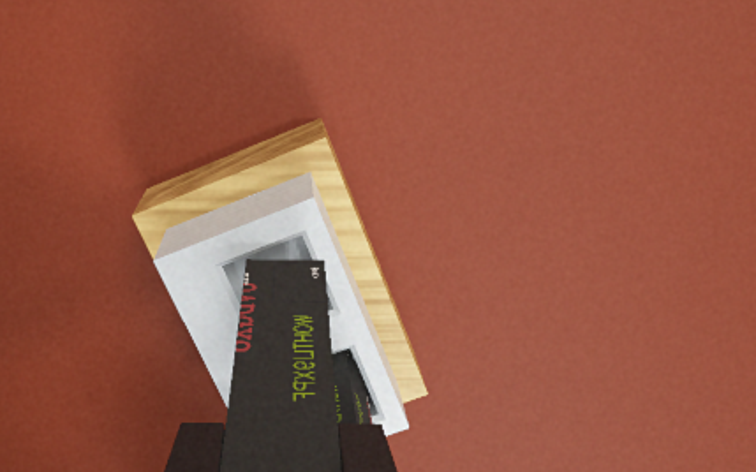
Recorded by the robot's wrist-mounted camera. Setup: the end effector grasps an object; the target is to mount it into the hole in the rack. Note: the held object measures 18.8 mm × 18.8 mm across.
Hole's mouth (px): (278, 290)
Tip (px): (285, 293)
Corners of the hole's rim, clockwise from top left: (221, 268), (302, 236), (334, 311), (255, 340)
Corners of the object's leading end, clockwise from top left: (246, 258), (324, 259), (322, 327), (247, 326)
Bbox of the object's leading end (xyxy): [246, 258, 324, 327]
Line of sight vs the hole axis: 23°
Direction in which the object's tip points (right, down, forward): [0.01, -0.43, 0.90]
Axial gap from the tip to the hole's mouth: 12.3 mm
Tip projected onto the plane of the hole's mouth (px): (285, 275)
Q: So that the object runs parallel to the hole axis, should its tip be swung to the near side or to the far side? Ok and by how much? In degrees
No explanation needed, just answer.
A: Far side, 4°
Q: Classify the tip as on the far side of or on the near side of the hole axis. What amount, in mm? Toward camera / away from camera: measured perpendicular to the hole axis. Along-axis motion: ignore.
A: Near side, 4.2 mm
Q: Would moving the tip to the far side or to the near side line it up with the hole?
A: Far side
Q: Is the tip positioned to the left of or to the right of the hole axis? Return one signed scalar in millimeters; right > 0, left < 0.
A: +1.8
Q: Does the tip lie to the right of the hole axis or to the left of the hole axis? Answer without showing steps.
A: Right
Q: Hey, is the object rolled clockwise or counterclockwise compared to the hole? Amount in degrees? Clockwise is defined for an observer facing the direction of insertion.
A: Clockwise, 23°
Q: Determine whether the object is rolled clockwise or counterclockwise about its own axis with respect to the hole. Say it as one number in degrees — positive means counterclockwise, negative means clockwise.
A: -23
